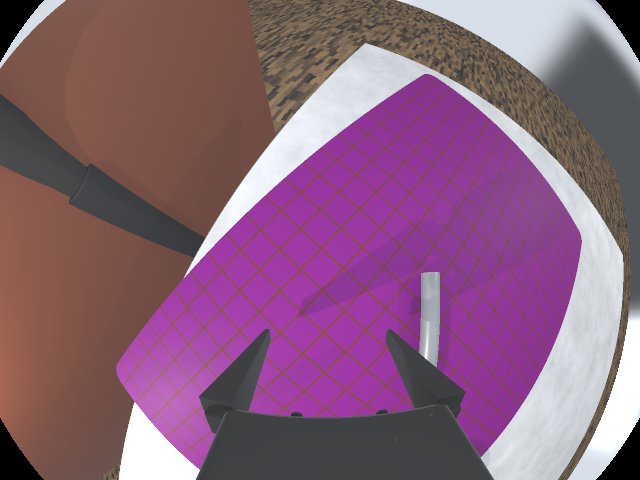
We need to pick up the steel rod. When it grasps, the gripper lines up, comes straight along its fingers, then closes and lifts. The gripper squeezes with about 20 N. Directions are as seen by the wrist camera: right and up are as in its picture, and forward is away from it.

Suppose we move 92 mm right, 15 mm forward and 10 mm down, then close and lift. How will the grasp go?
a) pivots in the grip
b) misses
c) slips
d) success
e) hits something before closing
d

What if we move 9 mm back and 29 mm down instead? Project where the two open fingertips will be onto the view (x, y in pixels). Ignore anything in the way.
[270, 371] and [385, 371]
